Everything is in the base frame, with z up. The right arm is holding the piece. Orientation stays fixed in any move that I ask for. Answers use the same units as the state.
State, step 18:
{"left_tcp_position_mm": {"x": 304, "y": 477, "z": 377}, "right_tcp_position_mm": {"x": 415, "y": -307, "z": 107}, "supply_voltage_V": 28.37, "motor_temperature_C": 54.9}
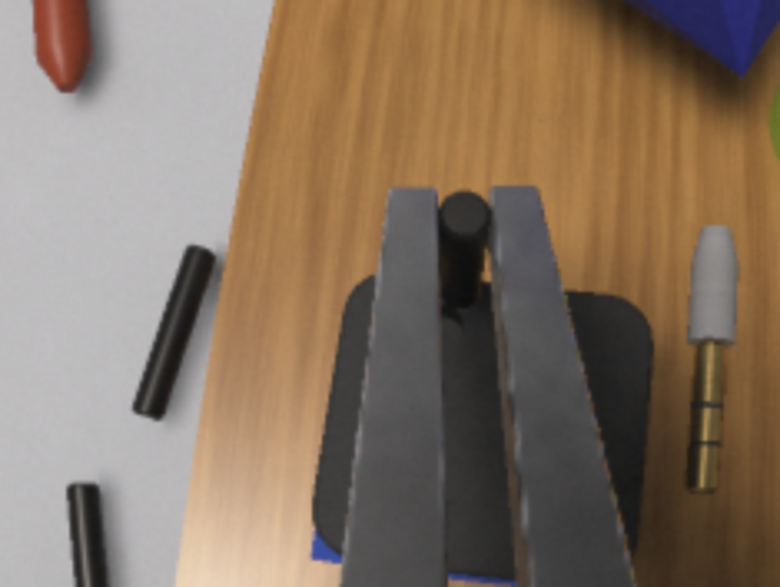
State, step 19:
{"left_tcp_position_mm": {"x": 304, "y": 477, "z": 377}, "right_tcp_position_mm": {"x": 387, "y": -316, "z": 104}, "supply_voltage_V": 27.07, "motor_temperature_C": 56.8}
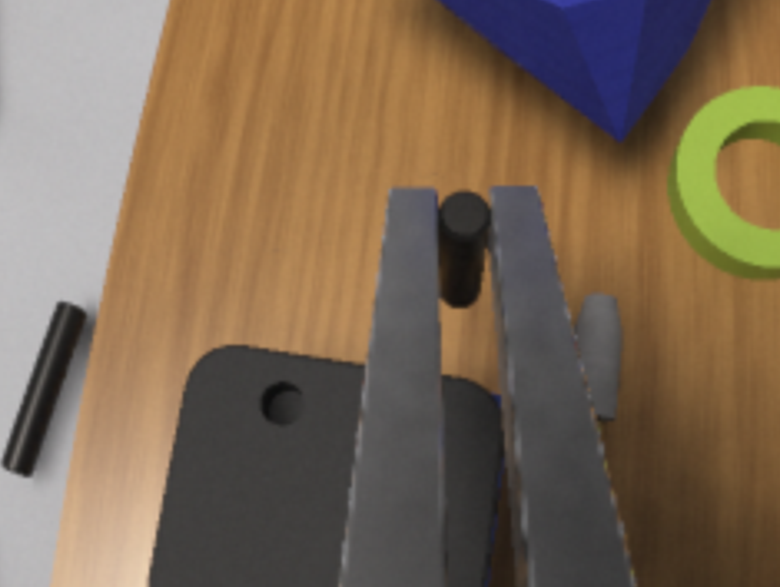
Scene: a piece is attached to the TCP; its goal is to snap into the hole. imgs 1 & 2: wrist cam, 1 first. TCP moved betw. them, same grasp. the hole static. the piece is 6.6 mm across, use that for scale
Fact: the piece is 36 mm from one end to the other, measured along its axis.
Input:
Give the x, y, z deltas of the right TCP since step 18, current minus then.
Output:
{"x": -28, "y": -9, "z": -3}

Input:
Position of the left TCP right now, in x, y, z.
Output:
{"x": 304, "y": 477, "z": 377}

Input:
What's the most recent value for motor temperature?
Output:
56.8 C
